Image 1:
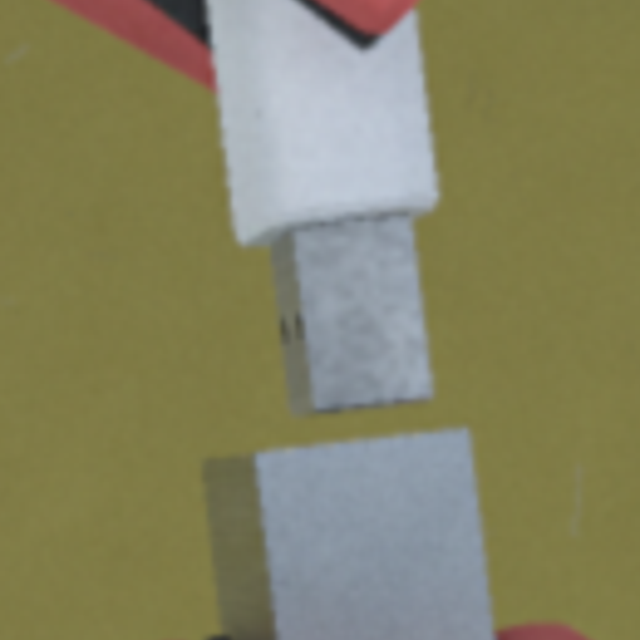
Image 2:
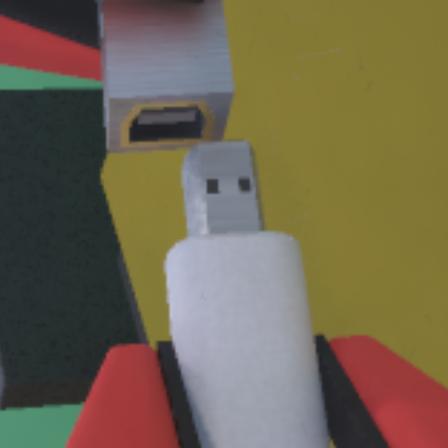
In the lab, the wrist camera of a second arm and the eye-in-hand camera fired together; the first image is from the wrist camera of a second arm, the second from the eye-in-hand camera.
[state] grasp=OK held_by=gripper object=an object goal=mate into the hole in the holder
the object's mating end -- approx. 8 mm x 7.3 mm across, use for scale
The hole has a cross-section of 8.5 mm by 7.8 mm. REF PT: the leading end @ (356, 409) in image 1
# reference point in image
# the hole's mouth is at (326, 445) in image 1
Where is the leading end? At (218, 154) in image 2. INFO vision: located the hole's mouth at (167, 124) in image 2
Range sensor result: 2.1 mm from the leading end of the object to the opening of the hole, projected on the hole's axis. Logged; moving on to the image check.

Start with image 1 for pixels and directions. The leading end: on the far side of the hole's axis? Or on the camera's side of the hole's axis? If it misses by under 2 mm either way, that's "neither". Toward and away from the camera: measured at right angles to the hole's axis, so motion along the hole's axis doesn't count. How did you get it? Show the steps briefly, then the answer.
Image 1: leading end at (356, 409), hole at (326, 445)
Image 2: leading end at (218, 154), hole at (167, 124)
Let g be the gap along the axis, d the offset away from image 1's camera, and s the offset to the right in image 1
s ≈ 2.1 mm
In image 1 it looks 2.1 mm out along the axis: 1.0 g = 2.1
In image 2 it looks 5.5 mm across the axis (right is positive): 0.91 d - 0.42 s = 5.5
Solving: g = 2.1 mm, d = 7.0 mm
Final answer: far side
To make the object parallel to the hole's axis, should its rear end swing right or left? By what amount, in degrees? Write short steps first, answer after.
Leading end at (356, 409)
20 mm back along its center line: (319, 106)
If it were straight, that would be at (319, 106)
The difference has a component of 0.0 px right
At about 15.66 px/mm, that's 0.0 / 15.66 = 0.0 mm
Its rear end leans asin(0.0 / 20) = 0° that way
Final answer: 0 degrees
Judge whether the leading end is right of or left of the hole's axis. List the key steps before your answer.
Leading end at (356, 409), hole at (326, 445)
Gap along the axis ≈ 2.1 mm
Pushed straight in, it lands at (360, 441)
Its miss has a component of 34.2 px right
Scale that way ≈ 16.15 px/mm
Offset = 34.2 / 16.15 = 2.1 mm
Final answer: right
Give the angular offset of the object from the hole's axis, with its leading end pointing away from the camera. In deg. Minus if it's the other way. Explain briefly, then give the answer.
If it were straight, the object would be seen about 91° from end-on
It's seen about 91° from end-on
Its rear end leans 91 - 91 = 0°
Final answer: 0
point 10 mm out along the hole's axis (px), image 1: (307, 284)
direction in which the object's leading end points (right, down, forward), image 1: [0.12, 0.99, -0.02]
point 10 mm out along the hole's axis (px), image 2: (175, 204)
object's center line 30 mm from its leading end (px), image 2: (250, 413)
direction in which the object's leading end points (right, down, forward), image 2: [-0.02, -0.91, 0.41]
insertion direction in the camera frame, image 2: [-0.02, -0.91, 0.41]
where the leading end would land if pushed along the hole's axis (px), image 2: (217, 138)
